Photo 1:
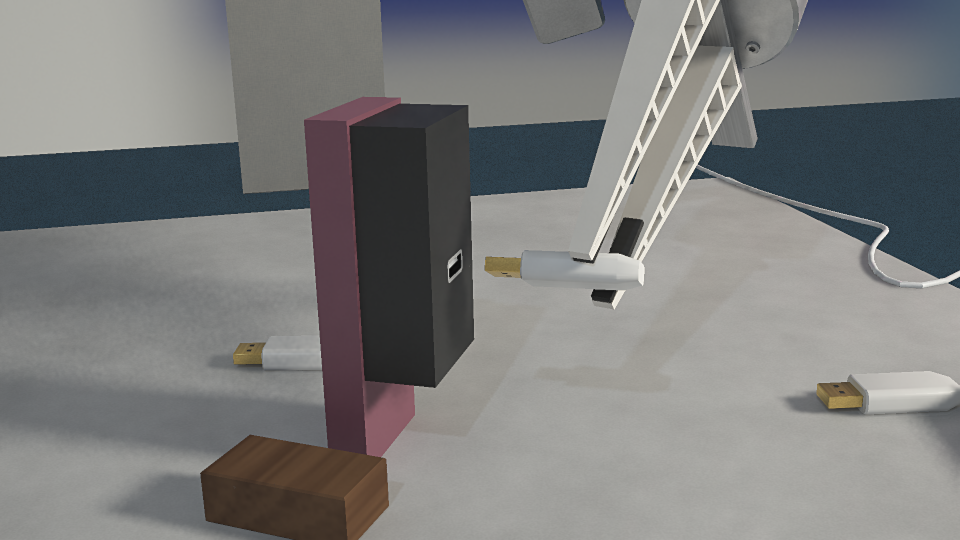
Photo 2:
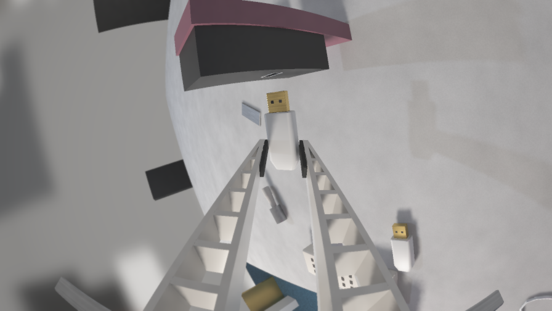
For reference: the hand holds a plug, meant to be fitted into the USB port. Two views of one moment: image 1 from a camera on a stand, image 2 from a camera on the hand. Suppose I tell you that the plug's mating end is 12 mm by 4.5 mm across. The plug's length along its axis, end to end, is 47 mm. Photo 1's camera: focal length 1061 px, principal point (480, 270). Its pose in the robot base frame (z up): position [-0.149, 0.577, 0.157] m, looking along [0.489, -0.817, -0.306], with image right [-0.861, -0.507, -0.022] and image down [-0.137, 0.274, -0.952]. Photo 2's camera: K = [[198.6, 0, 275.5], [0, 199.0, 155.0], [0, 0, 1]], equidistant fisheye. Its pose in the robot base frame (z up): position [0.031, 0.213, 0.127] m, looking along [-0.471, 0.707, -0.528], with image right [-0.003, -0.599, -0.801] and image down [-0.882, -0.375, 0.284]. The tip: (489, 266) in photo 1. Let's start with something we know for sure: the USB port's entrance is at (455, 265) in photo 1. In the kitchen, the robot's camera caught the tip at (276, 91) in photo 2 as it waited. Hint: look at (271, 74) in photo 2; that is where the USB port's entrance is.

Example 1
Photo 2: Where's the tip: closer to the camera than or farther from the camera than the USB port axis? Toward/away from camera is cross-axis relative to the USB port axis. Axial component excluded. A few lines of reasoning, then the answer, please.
Photo 2: tip at (276, 91), USB port at (271, 74)
Photo 1: tip at (489, 266), USB port at (455, 265)
Let g be the gap along the axis, d the offset away from photo 2's camera, and s the offset to the right in photo 2
s ≈ 1.5 mm
In photo 2 it looks 10.4 mm out along the axis: 0.99 g + 0.11 d = 10.4
In photo 1 it looks -0.4 mm across the axis (down is positive): 0.81 d + 0.58 s = -0.4
Solving: g = 10.7 mm, d = -1.6 mm
So: closer
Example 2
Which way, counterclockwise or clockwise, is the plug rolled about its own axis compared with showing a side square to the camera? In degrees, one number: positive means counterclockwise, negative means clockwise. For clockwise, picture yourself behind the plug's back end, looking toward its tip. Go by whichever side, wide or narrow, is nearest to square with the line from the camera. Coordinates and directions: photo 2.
+27
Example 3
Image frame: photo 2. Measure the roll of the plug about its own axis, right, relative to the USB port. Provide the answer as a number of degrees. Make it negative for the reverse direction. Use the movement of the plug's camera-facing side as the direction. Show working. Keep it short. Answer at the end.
Across its tip, its midline runs from (267, 93) to (286, 90)
Matched to the USB port, that would run from (271, 92) to (283, 90)
So it's rolled about 27° right
So: +27
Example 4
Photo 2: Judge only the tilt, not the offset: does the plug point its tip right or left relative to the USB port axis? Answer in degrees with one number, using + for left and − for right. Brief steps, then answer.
Tip at (276, 91)
30 mm back along its center line: (283, 141)
If it were straight, that would be at (284, 141)
The difference has a component of 1.0 px left
At about 1.65 px/mm, that's 1.0 / 1.65 = 0.6 mm
Its back end leans asin(0.6 / 30) = 1° that way, so its tip points right
So: -1
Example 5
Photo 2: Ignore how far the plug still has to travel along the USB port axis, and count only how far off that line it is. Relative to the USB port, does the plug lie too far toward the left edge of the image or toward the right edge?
It lies too far toward the right edge.
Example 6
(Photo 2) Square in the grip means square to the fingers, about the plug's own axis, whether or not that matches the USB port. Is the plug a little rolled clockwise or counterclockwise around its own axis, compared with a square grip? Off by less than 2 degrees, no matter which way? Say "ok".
counterclockwise
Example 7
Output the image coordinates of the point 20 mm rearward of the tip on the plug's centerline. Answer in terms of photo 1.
(552, 269)
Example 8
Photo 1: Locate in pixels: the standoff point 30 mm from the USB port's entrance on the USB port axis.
(548, 272)
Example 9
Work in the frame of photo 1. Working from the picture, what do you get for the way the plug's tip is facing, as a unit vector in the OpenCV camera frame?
[-0.96, -0.04, 0.28]
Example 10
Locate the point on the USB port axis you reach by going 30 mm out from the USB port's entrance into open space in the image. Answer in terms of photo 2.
(278, 124)
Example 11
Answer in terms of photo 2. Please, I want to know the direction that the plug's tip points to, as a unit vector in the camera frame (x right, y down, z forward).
[-0.13, -0.95, -0.27]
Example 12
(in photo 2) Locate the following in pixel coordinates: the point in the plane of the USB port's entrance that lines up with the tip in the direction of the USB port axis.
(274, 74)
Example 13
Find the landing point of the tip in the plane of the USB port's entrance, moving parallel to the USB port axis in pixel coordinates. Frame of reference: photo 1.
(457, 264)
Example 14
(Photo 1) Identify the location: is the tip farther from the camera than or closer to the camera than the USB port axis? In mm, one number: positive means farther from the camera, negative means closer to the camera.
+2.2
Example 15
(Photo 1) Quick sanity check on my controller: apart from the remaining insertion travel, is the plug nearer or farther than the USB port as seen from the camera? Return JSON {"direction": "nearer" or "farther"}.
{"direction": "farther"}
